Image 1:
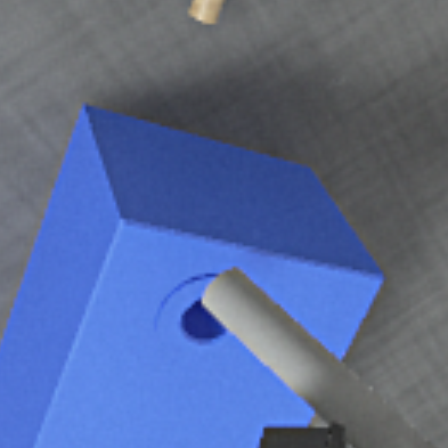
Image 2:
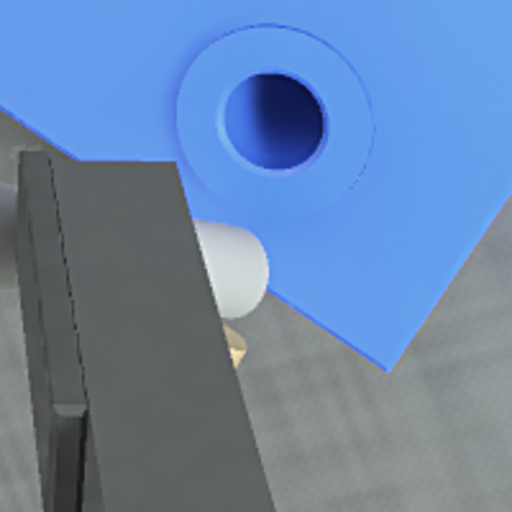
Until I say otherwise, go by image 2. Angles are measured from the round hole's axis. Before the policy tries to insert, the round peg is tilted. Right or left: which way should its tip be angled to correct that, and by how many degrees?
Left, 25 degrees
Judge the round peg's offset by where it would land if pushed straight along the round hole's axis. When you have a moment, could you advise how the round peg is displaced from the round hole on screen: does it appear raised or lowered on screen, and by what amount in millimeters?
Lowered, 13.2 mm
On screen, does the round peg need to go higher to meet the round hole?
Yes
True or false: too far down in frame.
True
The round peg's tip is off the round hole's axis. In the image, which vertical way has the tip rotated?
Down
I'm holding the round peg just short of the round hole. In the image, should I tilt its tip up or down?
Up
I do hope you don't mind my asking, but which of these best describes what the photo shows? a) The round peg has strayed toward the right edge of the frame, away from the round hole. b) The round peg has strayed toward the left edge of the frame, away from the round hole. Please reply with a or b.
b
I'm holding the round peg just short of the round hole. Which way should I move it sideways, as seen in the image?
Right.
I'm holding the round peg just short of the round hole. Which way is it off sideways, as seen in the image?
Left.
